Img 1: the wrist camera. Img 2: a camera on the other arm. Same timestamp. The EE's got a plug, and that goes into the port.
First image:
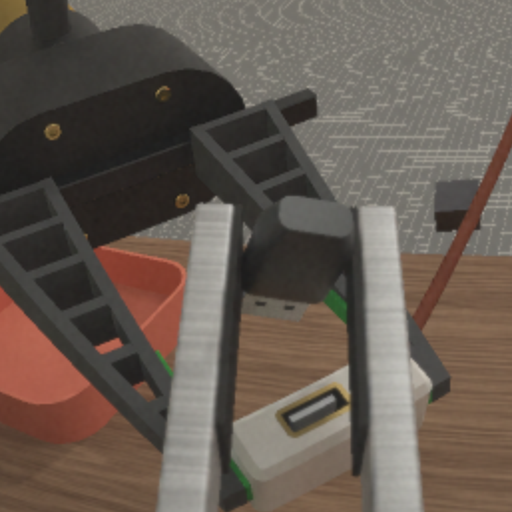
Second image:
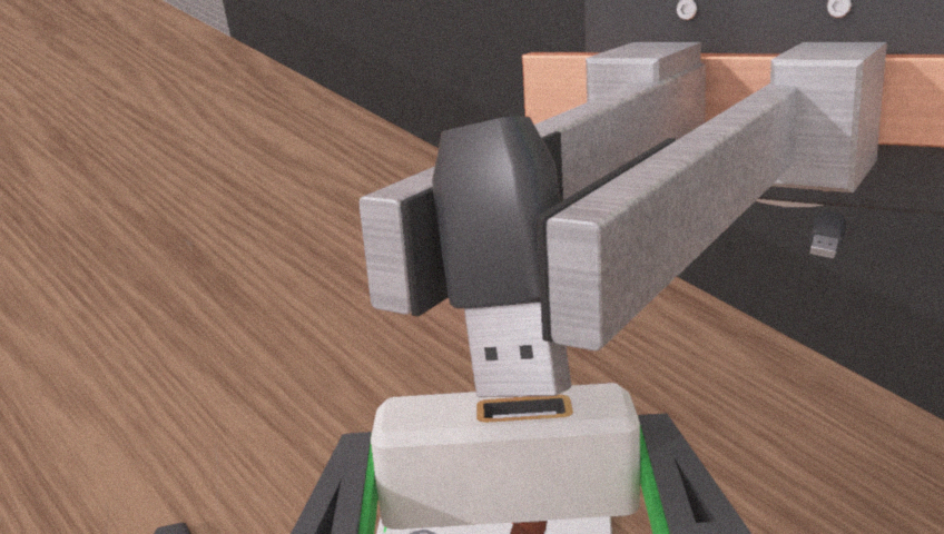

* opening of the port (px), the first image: [315, 409]
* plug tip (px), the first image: [268, 307]
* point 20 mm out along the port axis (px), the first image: [318, 349]
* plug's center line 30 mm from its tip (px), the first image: [308, 230]
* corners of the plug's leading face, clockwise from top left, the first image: [238, 291], [300, 301], [299, 322], [236, 313]
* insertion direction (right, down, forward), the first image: [-0.01, 0.83, 0.56]
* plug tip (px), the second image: [523, 393]
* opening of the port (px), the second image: [524, 408]
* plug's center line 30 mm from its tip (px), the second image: [490, 161]
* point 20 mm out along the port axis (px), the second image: [517, 286]
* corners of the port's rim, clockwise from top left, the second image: [483, 403], [563, 397], [566, 413], [483, 419]
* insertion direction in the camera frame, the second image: [0.07, 0.94, 0.34]
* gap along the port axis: 12.1 mm
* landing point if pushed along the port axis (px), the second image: [528, 473]
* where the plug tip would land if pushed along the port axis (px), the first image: [269, 344]
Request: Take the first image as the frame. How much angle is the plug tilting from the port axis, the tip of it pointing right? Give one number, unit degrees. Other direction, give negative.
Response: -13
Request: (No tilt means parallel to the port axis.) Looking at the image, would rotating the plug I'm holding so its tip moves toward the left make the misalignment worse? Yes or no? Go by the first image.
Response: Yes
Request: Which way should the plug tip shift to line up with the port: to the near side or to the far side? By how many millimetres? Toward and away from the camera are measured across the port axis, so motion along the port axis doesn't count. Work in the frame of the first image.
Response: near side, 15.2 mm
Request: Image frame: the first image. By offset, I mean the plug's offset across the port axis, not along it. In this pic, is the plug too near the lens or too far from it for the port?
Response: Too far
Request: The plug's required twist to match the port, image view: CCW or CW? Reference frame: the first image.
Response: CCW
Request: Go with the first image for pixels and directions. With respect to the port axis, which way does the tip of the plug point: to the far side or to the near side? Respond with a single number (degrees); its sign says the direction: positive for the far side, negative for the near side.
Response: +13
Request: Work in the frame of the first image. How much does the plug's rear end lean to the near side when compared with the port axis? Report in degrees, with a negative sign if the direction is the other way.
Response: +13
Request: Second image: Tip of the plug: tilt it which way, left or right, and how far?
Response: 5° to the left
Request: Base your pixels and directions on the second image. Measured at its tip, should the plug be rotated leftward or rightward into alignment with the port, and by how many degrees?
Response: Leftward, 5°
